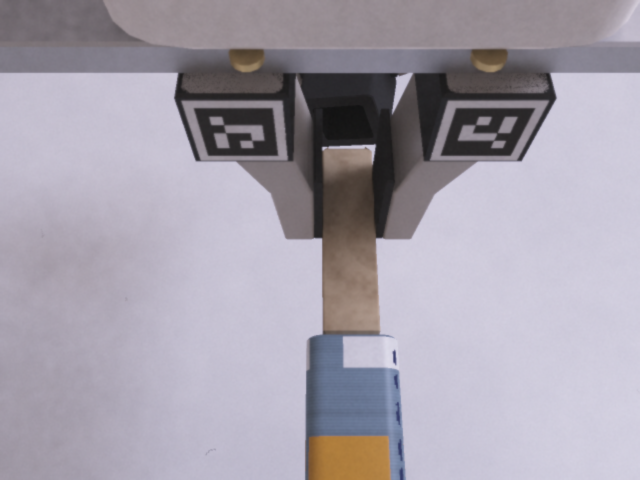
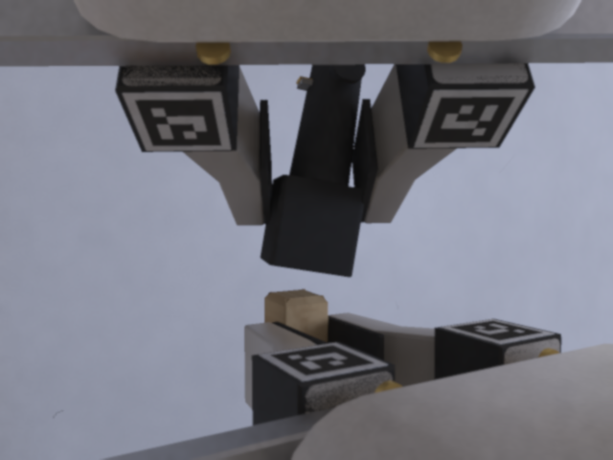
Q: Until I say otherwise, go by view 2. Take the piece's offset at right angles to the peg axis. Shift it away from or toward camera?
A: Away
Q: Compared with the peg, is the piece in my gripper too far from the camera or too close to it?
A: It's too close to the camera.
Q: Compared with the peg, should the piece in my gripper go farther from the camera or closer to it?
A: It should go farther from the camera.
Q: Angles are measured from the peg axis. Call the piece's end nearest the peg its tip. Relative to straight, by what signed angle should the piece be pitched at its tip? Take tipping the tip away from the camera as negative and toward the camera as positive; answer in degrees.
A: -4°
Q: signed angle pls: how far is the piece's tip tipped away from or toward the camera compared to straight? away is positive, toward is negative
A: -4°
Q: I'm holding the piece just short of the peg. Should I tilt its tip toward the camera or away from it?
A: Away from the camera.
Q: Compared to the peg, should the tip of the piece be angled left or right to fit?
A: Right.
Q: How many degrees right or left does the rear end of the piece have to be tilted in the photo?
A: 9° left.
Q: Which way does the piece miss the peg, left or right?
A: right
